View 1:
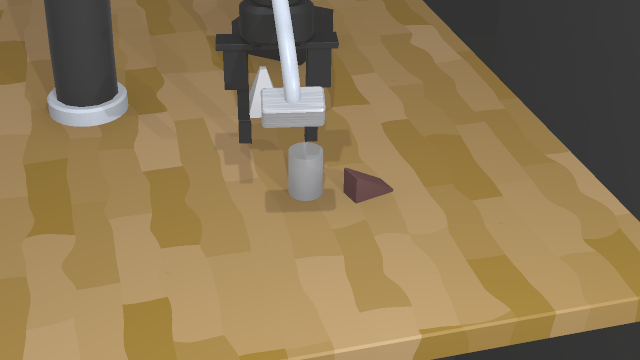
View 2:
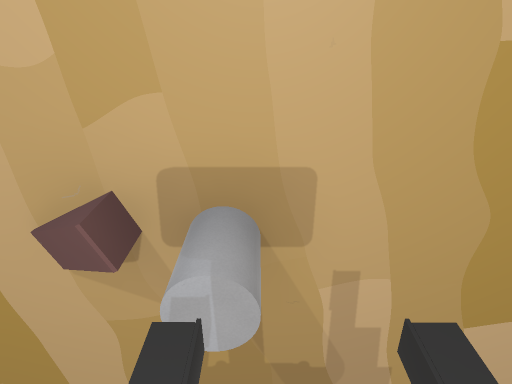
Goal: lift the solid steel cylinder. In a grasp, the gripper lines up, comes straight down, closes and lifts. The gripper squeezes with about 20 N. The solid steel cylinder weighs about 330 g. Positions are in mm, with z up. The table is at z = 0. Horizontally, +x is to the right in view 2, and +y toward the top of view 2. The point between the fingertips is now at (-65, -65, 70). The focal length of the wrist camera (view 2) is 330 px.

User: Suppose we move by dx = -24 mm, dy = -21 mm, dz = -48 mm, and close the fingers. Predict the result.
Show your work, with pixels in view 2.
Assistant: Open fingertips: (167, 276) and (288, 276)
Their height above the table: 22 mm
Way in: clear.
The fingers overlap it by 26 mm from their tips.
Width at the pads: 33 mm
Once gripped, the pads press on it head-on.
Weight: about 330 g
Center of mass: (218, 270), 4 mm horizontally from the middle of where it's gripped
The pads can hold that.
Answer: It's held firmly, and lifts cleanly.
